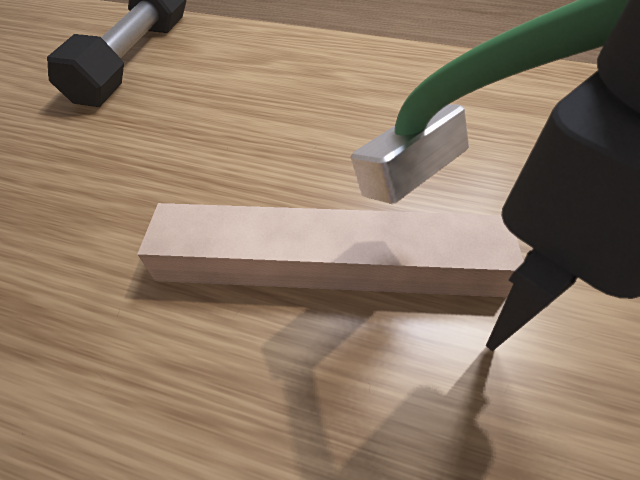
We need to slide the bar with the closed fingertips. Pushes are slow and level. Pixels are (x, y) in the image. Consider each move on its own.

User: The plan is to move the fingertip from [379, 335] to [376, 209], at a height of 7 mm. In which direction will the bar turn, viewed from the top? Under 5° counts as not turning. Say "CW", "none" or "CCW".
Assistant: CCW

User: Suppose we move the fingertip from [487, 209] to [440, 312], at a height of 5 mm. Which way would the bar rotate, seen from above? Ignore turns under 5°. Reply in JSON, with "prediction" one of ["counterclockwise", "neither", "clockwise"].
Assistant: {"prediction": "clockwise"}

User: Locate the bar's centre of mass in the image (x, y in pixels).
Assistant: [328, 249]
